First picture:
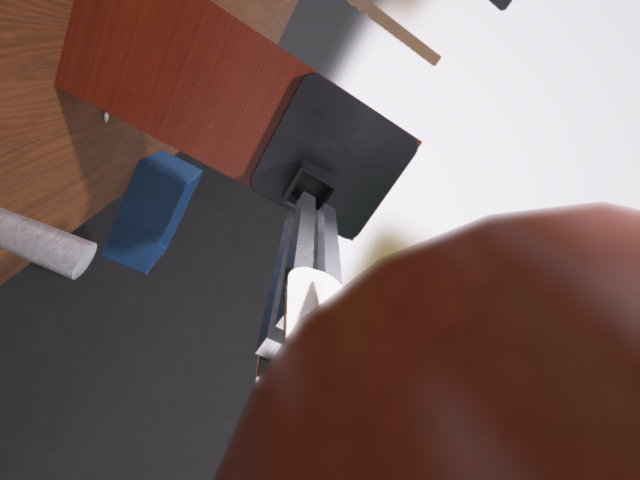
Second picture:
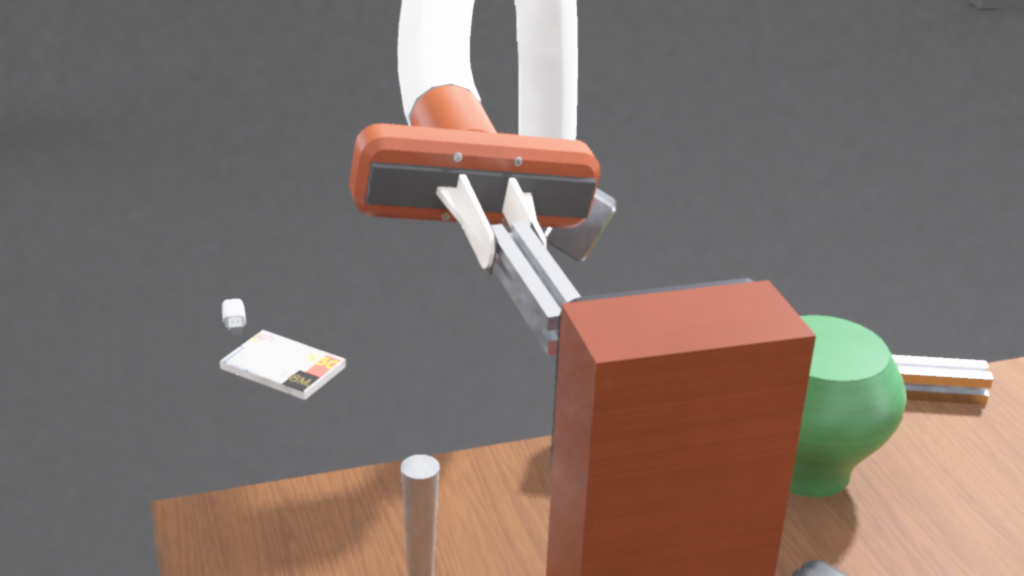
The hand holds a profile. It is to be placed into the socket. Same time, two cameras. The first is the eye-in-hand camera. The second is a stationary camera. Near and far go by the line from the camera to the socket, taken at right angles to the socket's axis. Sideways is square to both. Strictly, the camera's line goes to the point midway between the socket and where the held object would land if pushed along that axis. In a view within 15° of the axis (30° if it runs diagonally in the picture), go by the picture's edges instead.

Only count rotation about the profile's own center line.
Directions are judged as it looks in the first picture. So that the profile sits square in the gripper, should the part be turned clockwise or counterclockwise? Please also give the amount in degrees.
counterclockwise, 11°

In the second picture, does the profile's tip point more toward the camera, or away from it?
toward

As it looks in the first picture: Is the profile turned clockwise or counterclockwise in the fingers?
clockwise

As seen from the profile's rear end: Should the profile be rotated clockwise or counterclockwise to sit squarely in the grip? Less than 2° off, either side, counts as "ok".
counterclockwise

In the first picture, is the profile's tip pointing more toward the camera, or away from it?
away
